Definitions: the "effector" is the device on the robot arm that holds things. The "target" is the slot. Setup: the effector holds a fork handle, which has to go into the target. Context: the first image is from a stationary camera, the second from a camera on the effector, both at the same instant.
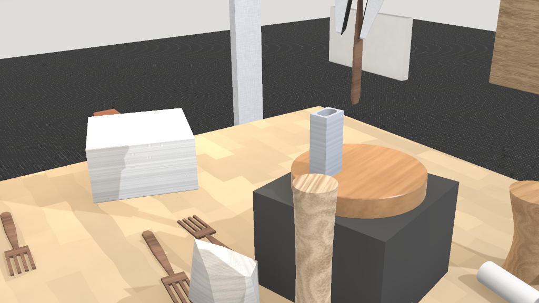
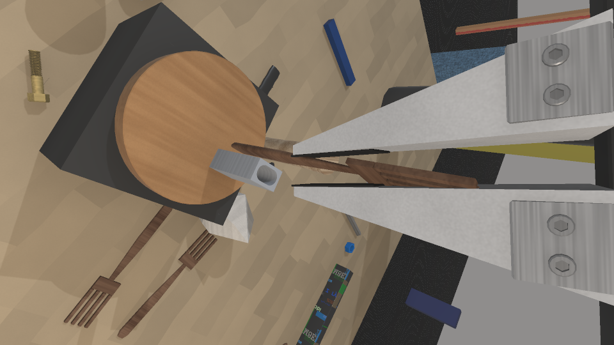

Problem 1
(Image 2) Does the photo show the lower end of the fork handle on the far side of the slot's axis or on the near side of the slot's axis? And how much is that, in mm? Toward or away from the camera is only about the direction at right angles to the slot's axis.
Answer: Near side, 25.6 mm
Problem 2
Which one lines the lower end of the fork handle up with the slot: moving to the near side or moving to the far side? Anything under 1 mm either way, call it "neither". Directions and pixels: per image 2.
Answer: Far side
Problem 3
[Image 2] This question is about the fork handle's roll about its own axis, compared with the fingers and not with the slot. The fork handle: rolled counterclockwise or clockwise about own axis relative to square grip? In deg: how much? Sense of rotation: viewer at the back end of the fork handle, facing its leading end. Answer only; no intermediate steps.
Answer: Clockwise, 24.0 degrees
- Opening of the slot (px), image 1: (327, 112)
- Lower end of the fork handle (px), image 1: (355, 103)
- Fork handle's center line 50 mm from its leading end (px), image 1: (358, 30)
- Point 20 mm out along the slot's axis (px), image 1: (327, 82)
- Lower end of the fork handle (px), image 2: (235, 147)
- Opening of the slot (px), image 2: (267, 175)
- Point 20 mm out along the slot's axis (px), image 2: (291, 182)
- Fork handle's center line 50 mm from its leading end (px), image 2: (306, 161)
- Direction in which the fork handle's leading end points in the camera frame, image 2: [-0.73, -0.17, 0.66]
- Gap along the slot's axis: 0.2 mm
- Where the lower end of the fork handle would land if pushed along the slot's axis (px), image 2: (235, 147)
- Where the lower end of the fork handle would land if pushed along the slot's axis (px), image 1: (355, 103)
